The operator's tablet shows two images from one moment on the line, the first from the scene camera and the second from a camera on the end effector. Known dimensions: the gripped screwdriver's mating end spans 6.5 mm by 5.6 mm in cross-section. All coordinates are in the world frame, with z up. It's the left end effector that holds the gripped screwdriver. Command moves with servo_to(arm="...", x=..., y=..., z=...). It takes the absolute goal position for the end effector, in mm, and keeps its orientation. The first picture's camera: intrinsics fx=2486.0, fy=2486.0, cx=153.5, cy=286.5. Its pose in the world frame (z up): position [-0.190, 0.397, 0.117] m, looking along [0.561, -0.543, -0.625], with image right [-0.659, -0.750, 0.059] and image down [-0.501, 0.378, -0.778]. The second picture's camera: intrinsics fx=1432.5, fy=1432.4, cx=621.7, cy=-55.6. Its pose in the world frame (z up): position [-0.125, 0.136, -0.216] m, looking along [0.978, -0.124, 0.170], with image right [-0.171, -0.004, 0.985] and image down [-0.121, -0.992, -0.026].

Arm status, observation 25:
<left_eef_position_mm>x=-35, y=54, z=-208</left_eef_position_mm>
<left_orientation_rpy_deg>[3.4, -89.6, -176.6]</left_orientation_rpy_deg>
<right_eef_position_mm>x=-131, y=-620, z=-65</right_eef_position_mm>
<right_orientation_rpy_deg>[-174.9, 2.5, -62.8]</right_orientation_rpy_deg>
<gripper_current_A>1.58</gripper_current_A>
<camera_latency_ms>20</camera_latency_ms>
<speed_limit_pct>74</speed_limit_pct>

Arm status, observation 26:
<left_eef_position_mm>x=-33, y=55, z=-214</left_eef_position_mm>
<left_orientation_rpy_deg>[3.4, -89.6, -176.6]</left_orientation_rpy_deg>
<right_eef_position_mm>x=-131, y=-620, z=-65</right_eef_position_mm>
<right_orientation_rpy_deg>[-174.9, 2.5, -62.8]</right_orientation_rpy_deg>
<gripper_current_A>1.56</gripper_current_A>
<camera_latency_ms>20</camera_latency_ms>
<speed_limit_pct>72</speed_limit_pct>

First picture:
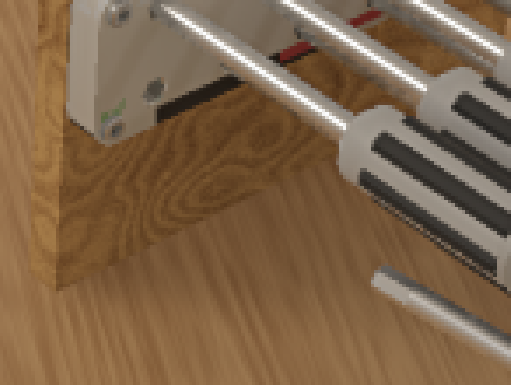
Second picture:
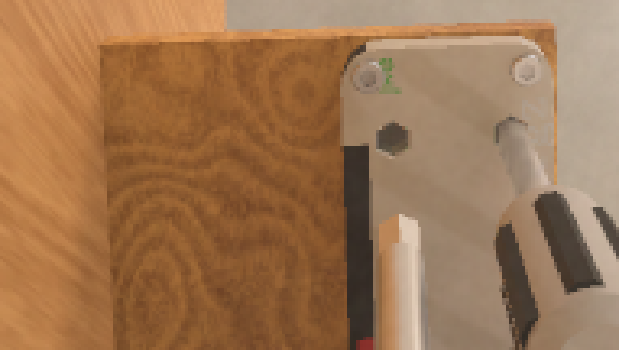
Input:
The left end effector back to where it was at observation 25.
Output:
servo_to(arm="left", x=-35, y=54, z=-208)
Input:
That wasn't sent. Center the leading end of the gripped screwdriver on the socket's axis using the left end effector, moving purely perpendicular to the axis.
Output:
servo_to(arm="left", x=-33, y=48, z=-214)
